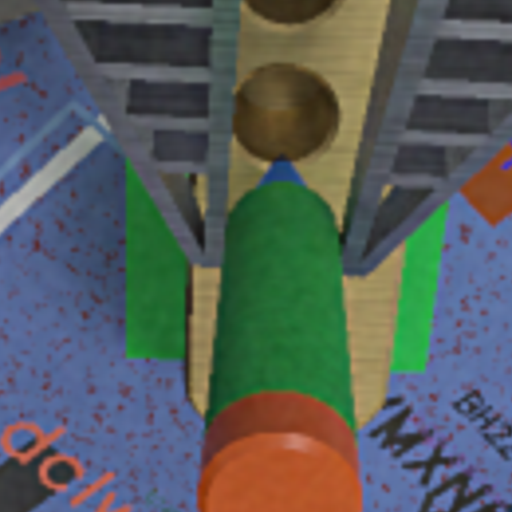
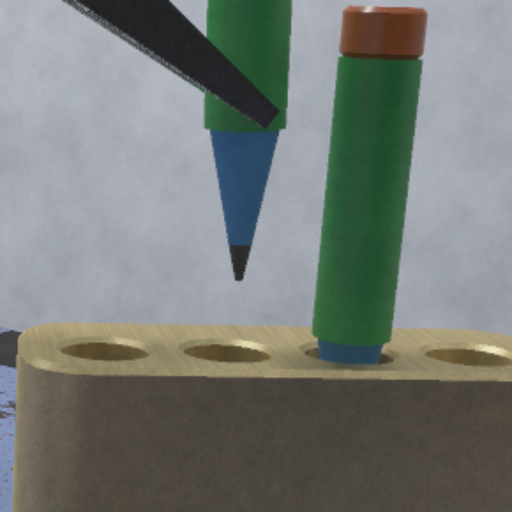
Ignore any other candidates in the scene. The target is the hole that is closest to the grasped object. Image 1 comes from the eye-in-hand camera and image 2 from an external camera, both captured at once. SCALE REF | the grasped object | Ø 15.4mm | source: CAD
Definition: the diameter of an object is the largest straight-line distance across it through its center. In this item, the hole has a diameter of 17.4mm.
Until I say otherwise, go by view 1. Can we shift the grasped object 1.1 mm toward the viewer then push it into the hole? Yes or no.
No. Swing the grasped object's rear end 3° away from the viewer, pivoting on its leading end. Then make that move, and guide it straight in.
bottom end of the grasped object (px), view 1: (282, 157)
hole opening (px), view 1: (281, 118)
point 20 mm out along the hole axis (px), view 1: (283, 166)
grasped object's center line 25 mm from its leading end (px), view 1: (281, 220)
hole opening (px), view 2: (227, 350)
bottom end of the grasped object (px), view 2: (238, 280)
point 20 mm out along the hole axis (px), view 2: (235, 250)
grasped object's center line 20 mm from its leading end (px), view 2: (242, 177)
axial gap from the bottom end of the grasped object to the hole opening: 14.1 mm
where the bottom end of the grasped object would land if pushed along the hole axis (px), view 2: (233, 350)
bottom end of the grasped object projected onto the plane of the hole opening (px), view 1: (281, 124)
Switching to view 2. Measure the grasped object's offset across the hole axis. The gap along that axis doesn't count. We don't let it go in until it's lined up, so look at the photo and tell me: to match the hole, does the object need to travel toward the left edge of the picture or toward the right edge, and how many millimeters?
Toward the left edge, 1.1 mm
